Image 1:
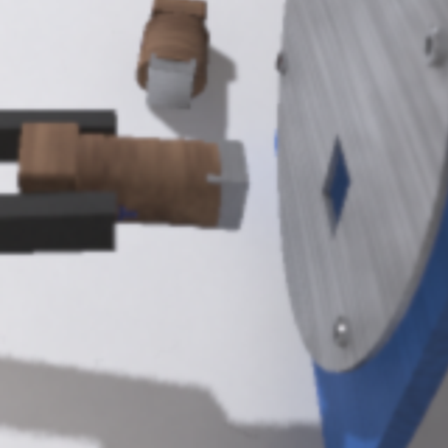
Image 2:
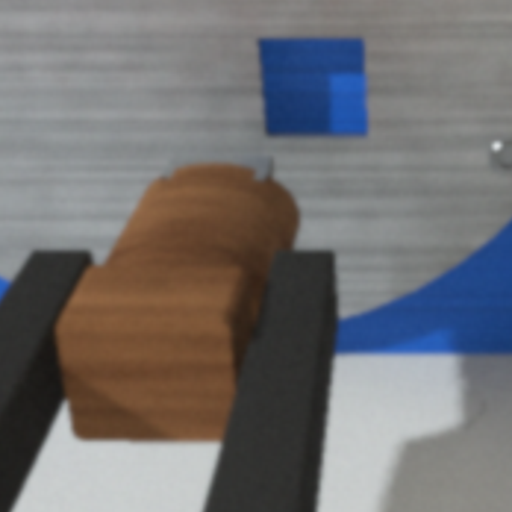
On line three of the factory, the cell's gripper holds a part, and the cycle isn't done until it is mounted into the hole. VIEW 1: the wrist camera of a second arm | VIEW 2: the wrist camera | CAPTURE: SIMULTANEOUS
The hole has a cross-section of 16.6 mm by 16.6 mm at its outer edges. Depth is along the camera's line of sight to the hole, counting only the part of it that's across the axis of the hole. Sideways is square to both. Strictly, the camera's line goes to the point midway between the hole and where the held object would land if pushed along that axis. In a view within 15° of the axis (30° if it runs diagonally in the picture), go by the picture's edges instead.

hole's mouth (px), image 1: (335, 186)
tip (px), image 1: (242, 185)
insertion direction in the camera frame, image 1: [1.00, 0.06, -0.05]
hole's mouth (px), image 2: (313, 88)
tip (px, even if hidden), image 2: (227, 197)
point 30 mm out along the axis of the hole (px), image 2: (286, 161)
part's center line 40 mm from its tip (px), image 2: (168, 336)
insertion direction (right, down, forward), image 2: [0.00, -0.44, 0.90]
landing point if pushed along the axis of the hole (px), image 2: (248, 152)
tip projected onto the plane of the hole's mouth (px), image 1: (317, 192)
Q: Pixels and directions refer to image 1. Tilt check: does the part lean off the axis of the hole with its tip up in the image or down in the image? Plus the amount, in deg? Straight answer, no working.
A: up, 0.7 degrees
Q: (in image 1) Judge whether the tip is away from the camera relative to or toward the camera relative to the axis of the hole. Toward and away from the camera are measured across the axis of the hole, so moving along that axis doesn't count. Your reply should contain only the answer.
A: away
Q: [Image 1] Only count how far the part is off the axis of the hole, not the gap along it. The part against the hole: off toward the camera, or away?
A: away
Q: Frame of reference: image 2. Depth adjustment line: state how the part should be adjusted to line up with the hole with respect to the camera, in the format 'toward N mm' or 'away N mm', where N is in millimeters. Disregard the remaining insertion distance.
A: toward 14.9 mm
